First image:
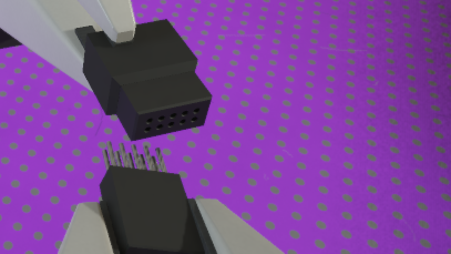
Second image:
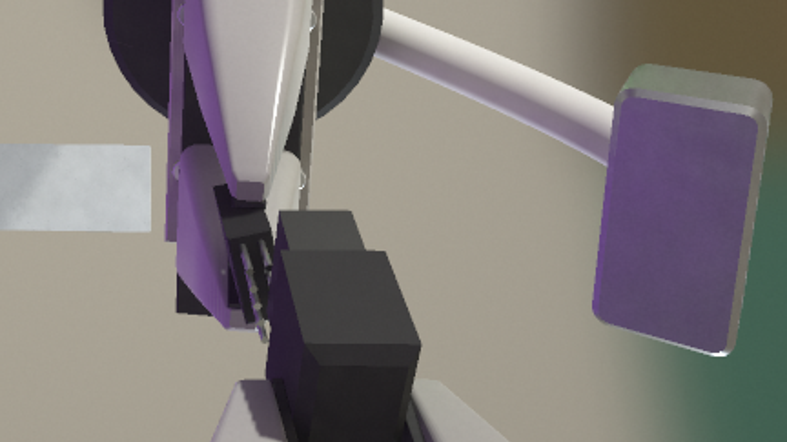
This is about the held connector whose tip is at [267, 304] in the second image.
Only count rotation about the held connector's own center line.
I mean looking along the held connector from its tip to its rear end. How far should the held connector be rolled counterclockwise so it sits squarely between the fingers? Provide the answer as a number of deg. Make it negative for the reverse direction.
-14

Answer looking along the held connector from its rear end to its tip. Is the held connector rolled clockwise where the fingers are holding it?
yes

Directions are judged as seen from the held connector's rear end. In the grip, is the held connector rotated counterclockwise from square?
no

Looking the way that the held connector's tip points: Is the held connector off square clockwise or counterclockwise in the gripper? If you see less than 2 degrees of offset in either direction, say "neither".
clockwise
